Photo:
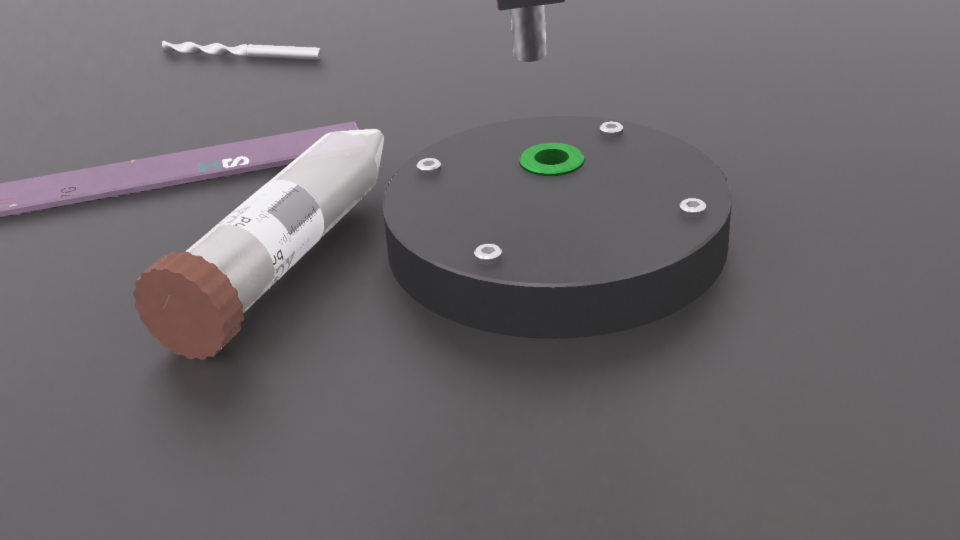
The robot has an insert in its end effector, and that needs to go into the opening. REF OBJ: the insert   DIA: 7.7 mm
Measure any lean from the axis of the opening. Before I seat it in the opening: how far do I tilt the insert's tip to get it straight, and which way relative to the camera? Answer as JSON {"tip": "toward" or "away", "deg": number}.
{"tip": "toward", "deg": 8}
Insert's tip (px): (530, 53)
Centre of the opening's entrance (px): (551, 156)
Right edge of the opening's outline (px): (569, 156)
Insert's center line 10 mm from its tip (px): (527, 14)
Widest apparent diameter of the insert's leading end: 33 px
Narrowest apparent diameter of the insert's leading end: 17 px
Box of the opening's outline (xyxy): [534, 148, 569, 164]
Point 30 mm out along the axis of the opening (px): (549, 39)
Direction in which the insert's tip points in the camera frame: [0.08, 0.76, 0.65]
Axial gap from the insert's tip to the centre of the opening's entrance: 2.70 cm
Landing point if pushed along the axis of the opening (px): (533, 157)
